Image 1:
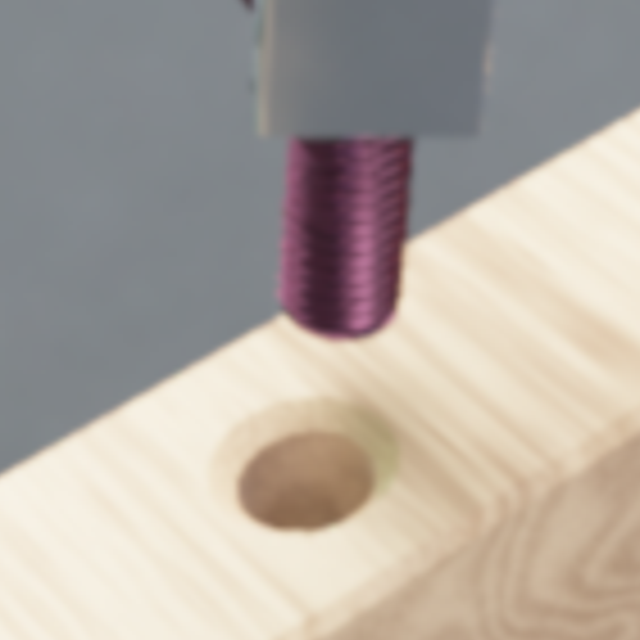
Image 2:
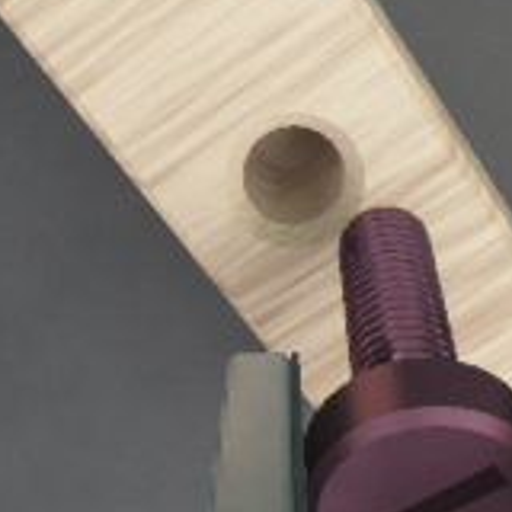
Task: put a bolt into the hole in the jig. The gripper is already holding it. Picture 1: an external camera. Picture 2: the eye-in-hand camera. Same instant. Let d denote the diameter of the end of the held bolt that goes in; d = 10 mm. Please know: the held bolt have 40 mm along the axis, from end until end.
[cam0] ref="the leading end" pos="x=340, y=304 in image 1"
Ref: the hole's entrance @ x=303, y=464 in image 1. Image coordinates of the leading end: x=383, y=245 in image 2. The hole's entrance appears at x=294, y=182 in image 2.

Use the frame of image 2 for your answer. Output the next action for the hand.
Tilt the bolt's rear end 9 degrees nearer to the camera, pivoting on its leading end. Move the bolt 8 mm to the left and 6 mm nearer to the camera. Then slide it straight in.
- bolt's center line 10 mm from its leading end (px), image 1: x=346, y=209
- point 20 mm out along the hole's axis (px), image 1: x=270, y=278
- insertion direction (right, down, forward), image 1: [0.06, 0.79, 0.62]
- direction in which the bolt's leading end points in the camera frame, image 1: [-0.10, 0.79, 0.61]
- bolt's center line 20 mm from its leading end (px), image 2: x=402, y=359
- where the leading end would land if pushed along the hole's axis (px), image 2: x=376, y=217
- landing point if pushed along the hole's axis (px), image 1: x=352, y=380
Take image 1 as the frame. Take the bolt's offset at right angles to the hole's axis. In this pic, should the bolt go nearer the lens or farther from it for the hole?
Nearer
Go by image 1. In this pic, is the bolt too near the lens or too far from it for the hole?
Too far
